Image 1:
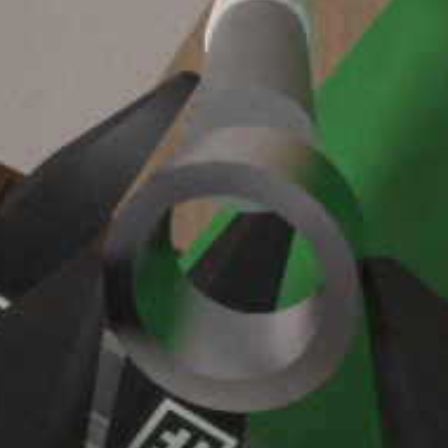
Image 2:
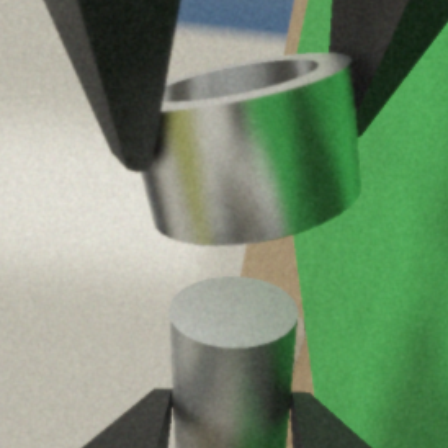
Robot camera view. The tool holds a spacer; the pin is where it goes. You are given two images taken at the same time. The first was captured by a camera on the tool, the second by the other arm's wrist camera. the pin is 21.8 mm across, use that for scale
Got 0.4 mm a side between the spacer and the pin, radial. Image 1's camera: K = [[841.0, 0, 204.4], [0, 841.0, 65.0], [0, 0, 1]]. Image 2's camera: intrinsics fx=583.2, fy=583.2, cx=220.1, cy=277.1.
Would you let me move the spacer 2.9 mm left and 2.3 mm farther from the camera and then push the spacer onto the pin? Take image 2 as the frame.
No. Swing the spacer's back end 11 degrees right and 2 degrees closer to the camera, pivoting on its leading end. Then make that move, and slide it straight on.
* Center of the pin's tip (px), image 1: (249, 150)
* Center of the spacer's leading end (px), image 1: (251, 235)
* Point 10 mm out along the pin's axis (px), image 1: (246, 177)
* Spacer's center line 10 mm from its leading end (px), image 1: (237, 264)
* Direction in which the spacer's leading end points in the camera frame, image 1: [0.22, -0.16, 0.96]
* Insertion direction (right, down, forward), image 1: [0.09, -0.30, 0.95]
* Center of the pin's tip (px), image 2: (233, 308)
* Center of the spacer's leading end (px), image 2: (254, 200)
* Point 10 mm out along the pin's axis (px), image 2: (234, 256)
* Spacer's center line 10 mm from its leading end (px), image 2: (243, 134)
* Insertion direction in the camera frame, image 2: [-0.01, 0.86, 0.50]
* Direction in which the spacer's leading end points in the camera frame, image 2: [0.18, 0.87, 0.45]
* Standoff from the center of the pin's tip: 20.6 mm
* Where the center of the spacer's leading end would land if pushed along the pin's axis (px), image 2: (250, 317)
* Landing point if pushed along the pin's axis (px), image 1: (255, 171)
